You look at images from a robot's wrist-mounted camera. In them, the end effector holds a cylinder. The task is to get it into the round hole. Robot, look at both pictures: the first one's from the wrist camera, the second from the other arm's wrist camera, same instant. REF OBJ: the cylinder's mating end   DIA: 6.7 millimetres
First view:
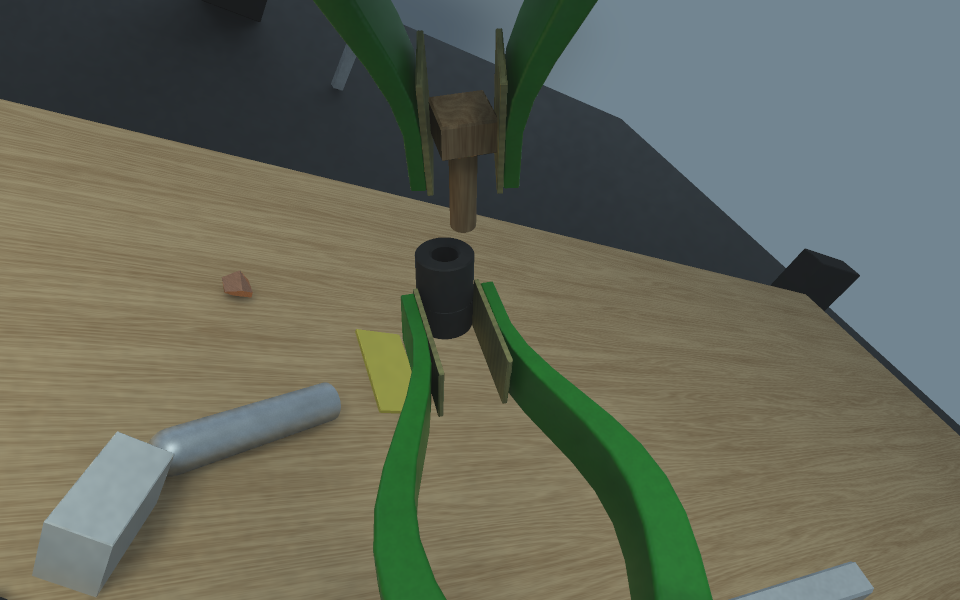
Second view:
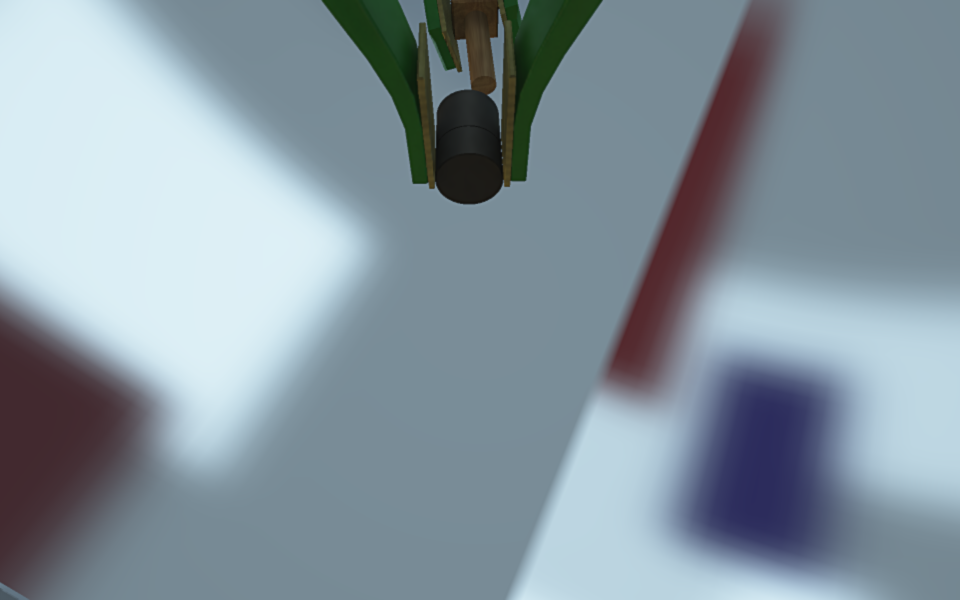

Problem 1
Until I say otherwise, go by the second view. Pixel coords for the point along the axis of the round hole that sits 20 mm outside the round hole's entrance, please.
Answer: [466, 69]
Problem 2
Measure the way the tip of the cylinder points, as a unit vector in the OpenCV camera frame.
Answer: [0.09, 0.89, -0.45]
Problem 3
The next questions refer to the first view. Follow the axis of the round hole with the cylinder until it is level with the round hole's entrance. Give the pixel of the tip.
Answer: [462, 254]
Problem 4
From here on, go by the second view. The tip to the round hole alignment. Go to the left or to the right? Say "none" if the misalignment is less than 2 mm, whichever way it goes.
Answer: left
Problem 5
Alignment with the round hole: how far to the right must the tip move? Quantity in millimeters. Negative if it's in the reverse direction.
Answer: -4.4
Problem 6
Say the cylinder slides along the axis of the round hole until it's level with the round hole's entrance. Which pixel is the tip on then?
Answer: [484, 108]
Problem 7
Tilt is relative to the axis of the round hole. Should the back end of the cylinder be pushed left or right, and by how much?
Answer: Right, 3°
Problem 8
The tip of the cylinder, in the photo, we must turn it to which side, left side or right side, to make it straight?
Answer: left
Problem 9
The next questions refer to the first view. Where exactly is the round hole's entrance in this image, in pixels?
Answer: [444, 252]
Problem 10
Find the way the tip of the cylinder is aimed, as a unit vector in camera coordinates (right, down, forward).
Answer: [-0.02, 0.66, 0.75]
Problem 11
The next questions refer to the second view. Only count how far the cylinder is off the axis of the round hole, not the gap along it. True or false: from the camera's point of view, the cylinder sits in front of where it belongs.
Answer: True
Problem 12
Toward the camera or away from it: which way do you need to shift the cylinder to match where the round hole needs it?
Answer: Away
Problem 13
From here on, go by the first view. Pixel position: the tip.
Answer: [463, 224]
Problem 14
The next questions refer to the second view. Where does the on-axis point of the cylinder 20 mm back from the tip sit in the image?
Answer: [477, 32]
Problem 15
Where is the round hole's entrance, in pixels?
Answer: [467, 115]
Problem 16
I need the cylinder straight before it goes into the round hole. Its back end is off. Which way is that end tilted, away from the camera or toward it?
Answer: Toward the camera.
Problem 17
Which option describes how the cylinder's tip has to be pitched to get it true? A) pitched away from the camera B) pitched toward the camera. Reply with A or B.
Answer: B
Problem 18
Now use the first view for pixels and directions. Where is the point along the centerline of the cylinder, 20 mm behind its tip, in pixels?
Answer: [463, 158]
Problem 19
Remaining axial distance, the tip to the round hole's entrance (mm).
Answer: 9.5 mm
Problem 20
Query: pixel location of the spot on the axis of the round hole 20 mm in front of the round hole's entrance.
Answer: [444, 184]
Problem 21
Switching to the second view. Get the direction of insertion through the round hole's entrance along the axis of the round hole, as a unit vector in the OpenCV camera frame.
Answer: [0.03, 0.80, -0.60]
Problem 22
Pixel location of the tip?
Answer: [483, 85]
